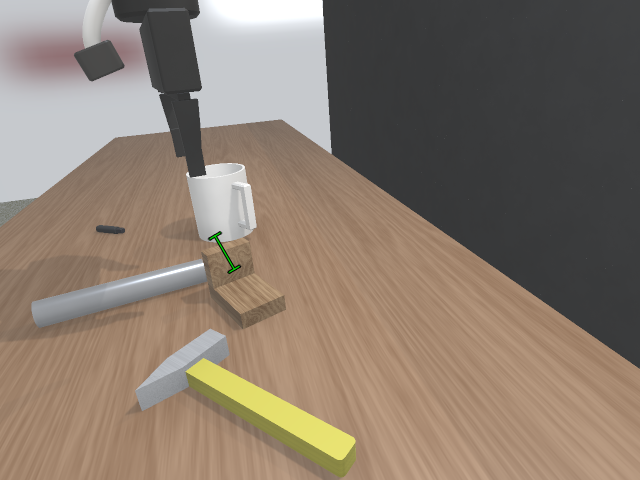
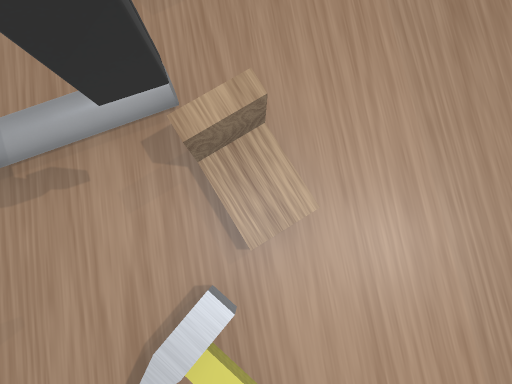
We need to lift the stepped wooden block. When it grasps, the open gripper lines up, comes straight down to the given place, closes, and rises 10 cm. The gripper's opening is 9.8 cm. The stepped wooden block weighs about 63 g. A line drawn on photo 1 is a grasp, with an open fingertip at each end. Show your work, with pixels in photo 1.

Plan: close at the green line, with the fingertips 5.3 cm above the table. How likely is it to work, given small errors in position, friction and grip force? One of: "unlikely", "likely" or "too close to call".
Open fingertips: (214, 235) and (234, 269)
Way in: clear.
The fingers overlap it by 0.5 cm from their tips.
Width at the pads: 1.9 cm
Once gripped, the pads press on it head-on.
Weight: about 63 g
Center of mass: (240, 285), 2.2 cm horizontally from the middle of where it's gripped
The pads can hold that.
Answer: likely
